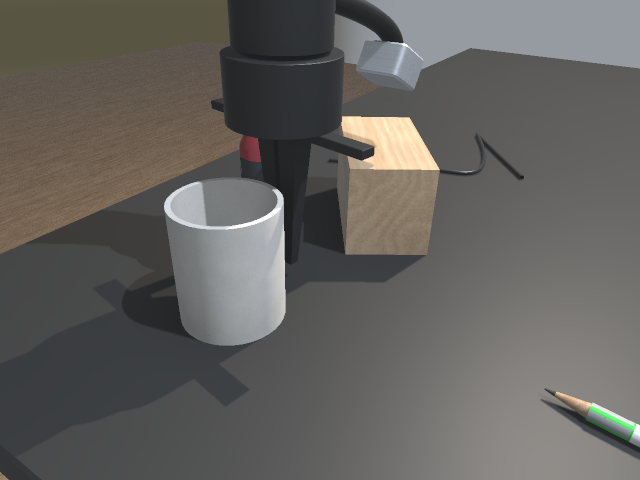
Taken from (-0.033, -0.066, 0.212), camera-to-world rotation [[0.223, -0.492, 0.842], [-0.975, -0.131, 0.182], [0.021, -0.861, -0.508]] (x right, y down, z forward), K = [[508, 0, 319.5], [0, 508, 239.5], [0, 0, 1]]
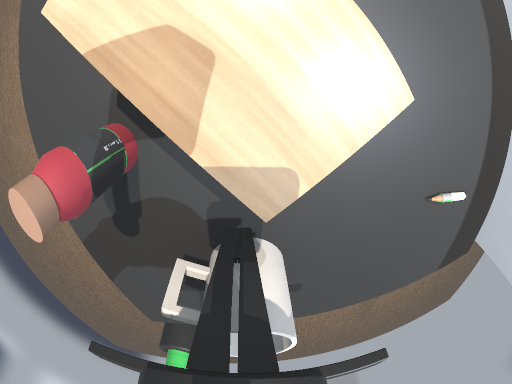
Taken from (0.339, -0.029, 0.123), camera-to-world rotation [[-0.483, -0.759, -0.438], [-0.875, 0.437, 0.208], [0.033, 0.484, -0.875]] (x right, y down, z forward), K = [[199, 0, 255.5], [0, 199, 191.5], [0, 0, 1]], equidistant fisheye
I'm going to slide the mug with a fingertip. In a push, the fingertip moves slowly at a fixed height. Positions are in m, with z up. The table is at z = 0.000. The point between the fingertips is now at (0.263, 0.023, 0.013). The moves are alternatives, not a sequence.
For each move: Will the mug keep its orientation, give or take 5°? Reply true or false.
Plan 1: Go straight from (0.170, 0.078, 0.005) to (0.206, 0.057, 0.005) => true
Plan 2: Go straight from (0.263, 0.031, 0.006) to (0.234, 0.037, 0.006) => false
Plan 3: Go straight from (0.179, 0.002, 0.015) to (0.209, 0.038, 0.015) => true
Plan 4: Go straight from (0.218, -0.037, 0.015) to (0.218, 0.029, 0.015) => true
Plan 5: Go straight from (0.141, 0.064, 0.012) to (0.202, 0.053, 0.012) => true
